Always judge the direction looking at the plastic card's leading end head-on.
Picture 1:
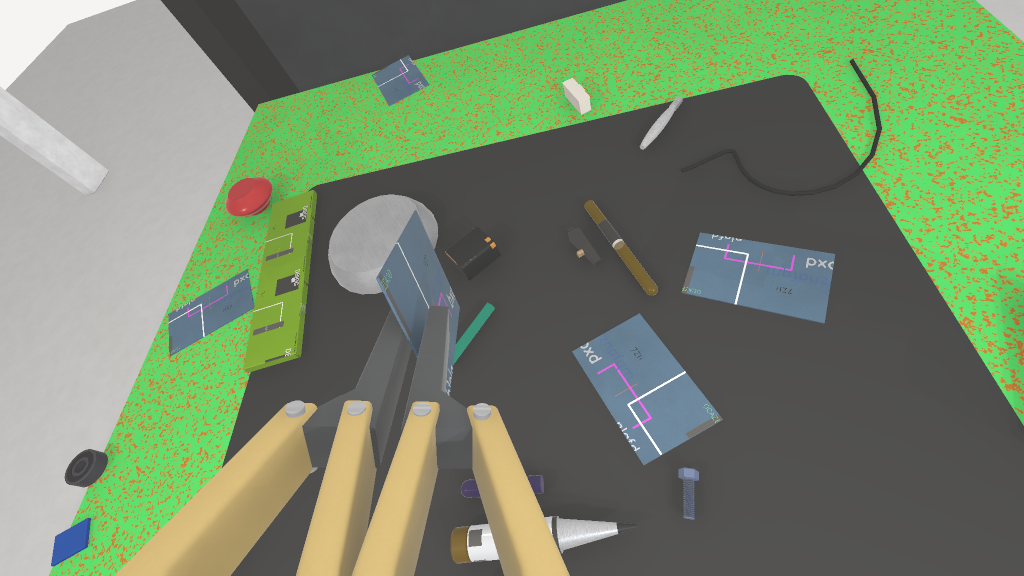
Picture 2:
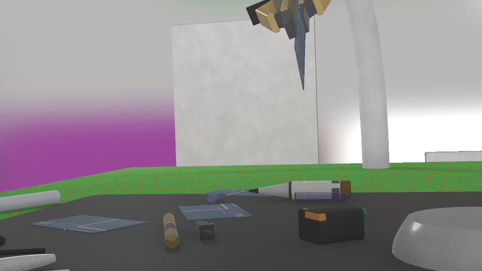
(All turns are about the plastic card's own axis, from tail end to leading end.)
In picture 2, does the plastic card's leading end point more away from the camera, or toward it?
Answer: toward
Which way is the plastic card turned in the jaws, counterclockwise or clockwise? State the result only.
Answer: clockwise
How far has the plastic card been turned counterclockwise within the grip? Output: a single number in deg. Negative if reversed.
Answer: -22
